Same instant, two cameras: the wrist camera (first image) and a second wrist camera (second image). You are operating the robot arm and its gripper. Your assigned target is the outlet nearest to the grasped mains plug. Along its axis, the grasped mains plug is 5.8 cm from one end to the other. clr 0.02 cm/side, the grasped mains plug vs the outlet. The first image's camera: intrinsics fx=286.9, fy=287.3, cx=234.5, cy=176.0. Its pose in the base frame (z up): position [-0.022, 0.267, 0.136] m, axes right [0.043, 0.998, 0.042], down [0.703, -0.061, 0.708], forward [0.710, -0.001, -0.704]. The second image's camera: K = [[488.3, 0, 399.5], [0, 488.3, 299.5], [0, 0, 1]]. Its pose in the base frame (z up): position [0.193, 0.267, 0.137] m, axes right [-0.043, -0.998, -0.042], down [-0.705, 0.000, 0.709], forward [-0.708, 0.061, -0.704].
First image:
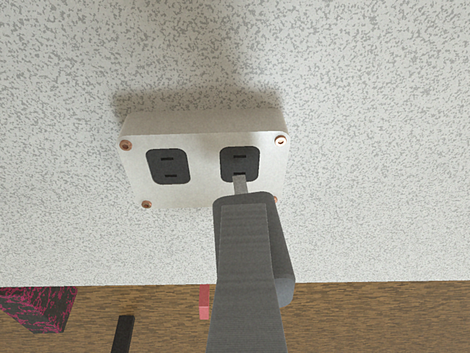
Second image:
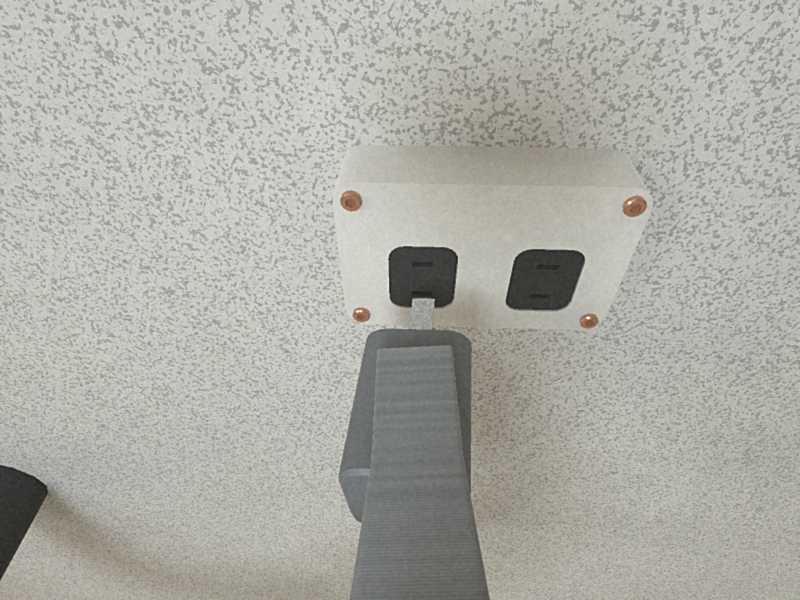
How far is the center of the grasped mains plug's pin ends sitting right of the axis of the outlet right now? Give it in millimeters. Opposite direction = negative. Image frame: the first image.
-0.9
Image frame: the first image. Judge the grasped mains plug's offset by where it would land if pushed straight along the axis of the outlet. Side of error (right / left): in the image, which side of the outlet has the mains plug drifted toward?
Left
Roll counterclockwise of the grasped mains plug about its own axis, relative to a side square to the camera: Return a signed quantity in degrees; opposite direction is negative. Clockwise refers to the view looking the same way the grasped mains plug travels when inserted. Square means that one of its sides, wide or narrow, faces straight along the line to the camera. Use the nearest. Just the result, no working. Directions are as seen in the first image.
-2.4
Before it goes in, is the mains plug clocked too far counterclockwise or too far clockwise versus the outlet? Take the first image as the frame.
counterclockwise
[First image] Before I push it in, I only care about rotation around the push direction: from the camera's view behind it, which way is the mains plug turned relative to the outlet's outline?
Counterclockwise
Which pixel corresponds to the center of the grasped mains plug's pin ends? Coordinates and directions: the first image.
(239, 184)
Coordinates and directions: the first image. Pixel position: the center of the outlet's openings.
(239, 165)
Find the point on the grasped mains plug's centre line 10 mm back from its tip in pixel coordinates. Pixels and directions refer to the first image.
(241, 199)
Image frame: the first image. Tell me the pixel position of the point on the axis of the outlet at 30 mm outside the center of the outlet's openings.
(243, 208)
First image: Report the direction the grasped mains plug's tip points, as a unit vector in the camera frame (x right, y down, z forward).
[-0.11, -0.70, 0.70]
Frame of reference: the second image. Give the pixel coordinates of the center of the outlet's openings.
(422, 279)
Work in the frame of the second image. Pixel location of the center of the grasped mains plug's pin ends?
(424, 314)
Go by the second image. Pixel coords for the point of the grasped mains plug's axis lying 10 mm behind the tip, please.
(422, 339)
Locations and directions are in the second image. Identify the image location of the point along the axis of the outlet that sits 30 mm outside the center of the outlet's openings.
(421, 352)
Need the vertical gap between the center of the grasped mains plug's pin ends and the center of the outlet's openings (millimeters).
15.0
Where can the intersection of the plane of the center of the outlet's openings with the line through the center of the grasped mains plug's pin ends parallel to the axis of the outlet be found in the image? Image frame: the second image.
(425, 280)
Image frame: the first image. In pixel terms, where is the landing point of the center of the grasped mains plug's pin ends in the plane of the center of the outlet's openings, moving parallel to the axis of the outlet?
(238, 164)
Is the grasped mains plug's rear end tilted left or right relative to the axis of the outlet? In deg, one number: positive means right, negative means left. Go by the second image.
-3.7
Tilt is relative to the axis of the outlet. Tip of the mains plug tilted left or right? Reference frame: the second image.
Right
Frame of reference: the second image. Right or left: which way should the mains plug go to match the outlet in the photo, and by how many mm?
Left, 0.9 mm
